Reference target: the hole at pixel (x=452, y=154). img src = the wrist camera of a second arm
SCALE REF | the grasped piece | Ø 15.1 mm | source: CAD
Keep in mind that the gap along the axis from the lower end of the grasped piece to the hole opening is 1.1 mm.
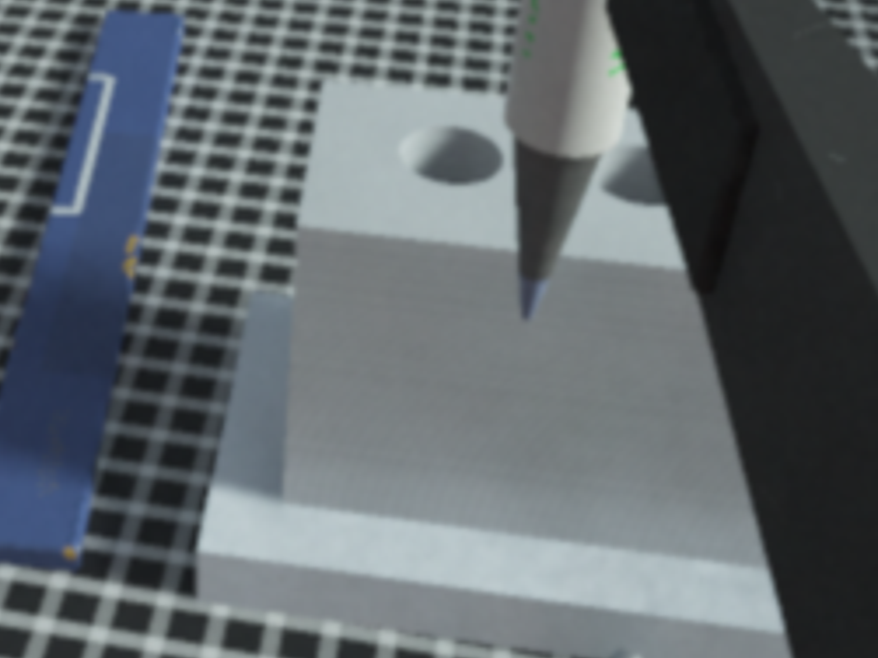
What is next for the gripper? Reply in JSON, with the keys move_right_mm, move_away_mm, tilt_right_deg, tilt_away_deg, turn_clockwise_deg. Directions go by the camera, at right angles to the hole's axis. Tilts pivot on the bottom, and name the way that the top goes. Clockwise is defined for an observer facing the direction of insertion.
{"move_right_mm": -13.6, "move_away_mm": 38.5, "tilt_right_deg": -2, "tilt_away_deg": 0, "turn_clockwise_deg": 0}
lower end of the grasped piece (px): (526,317)
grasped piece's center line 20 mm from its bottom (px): (546,202)
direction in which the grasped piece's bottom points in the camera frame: [-0.04, 0.87, 0.49]
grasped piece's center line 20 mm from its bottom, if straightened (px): (542,201)
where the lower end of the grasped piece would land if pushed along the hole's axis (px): (525,323)
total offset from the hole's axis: 40.8 mm
